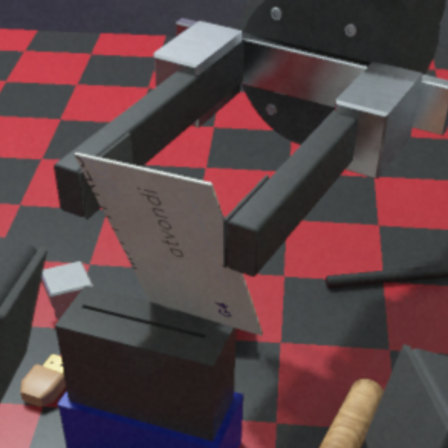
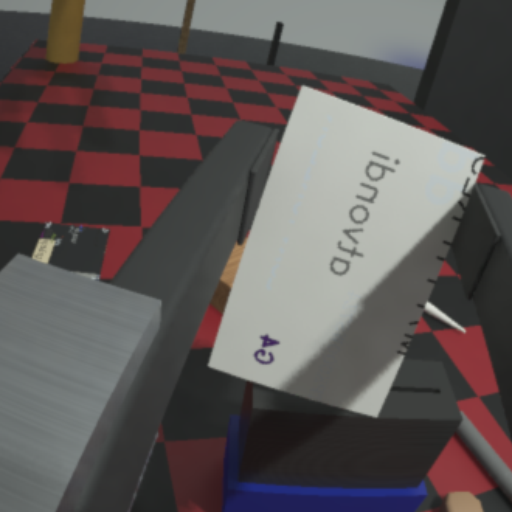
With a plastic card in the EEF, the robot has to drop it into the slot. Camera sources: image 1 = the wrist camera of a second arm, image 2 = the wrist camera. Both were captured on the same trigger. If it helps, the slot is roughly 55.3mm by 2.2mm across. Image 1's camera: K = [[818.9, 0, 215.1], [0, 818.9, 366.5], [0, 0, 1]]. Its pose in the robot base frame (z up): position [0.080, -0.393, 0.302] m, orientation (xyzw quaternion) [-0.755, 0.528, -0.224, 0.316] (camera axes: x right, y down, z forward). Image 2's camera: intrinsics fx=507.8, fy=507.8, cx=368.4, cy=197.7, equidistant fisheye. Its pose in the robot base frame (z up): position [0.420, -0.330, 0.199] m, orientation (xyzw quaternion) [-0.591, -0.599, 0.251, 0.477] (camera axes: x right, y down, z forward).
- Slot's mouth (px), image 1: [142, 321]
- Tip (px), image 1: [204, 317]
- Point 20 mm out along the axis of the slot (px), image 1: [139, 283]
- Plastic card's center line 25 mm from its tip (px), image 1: [189, 280]
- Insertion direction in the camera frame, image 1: [0.00, 0.71, 0.70]
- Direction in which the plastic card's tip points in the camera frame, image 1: [0.23, 0.51, 0.83]
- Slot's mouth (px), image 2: [364, 386]
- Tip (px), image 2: [293, 393]
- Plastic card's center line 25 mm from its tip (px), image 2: [320, 323]
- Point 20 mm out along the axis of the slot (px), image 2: [381, 344]
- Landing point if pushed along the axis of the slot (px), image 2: [291, 399]
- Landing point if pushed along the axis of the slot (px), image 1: [204, 322]

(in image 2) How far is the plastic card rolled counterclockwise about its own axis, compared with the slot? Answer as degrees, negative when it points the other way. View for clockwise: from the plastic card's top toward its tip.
-9

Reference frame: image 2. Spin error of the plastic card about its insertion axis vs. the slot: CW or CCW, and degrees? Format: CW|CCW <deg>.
CW 9

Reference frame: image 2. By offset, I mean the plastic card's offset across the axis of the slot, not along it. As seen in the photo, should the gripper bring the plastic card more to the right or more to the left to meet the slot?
It should bring it more to the right.

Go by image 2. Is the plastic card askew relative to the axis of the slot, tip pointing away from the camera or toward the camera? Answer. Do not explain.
Toward

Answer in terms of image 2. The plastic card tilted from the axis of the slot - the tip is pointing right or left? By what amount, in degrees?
2° left

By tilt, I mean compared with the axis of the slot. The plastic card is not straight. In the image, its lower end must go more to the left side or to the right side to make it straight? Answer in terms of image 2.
right

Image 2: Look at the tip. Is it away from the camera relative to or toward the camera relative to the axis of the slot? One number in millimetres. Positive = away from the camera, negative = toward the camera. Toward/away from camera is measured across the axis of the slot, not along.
-16.0

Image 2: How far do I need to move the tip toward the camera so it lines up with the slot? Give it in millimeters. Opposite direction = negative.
-16.0
